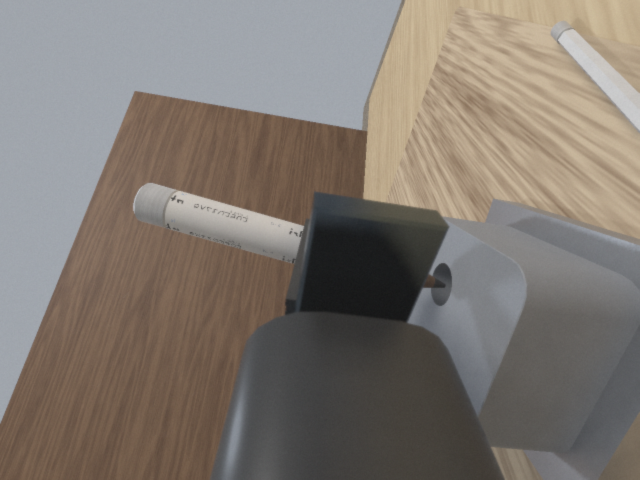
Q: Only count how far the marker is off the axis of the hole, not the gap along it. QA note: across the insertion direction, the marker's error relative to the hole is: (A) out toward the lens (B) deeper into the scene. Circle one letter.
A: A
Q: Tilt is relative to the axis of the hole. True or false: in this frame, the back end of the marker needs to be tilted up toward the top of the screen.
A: False
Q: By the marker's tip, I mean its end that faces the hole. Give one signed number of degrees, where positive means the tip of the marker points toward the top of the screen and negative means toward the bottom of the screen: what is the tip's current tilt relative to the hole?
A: -8
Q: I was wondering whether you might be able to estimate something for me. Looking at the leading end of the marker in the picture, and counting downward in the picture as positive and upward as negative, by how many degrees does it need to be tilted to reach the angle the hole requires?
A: -8°
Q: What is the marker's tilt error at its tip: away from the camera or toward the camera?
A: The tip is off by 2° toward the camera.
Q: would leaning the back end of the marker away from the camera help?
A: no
